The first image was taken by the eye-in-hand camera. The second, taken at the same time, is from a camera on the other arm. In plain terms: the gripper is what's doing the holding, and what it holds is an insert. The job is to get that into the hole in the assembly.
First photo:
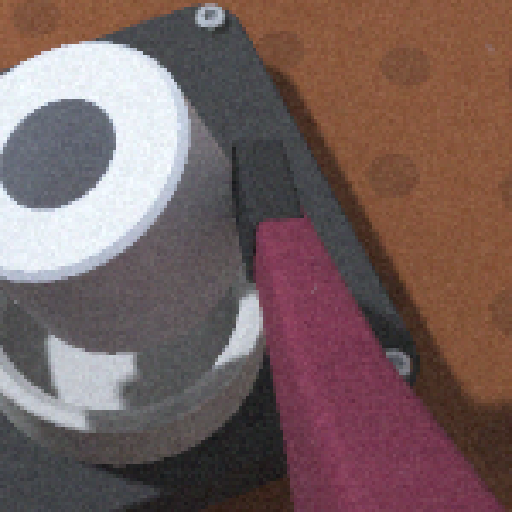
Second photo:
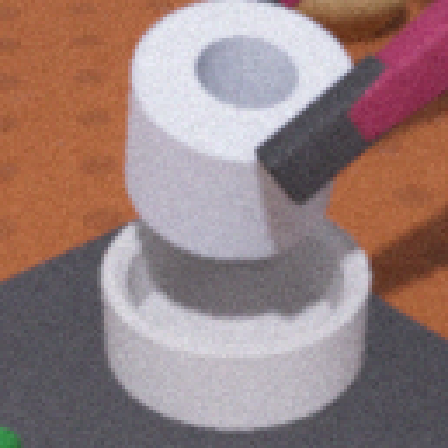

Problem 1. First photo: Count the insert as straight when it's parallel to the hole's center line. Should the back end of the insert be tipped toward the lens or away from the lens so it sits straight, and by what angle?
Toward the lens, 3.3°

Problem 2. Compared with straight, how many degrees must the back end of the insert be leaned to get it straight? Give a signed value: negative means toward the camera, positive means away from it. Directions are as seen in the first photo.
-3.3°

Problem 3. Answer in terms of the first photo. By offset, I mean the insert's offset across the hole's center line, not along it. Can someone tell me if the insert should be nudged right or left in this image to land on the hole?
It should be nudged left.

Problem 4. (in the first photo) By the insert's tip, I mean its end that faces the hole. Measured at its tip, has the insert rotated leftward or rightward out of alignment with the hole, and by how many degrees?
Rightward, 18.6°

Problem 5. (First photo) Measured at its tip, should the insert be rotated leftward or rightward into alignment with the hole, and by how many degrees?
Leftward, 18.6°
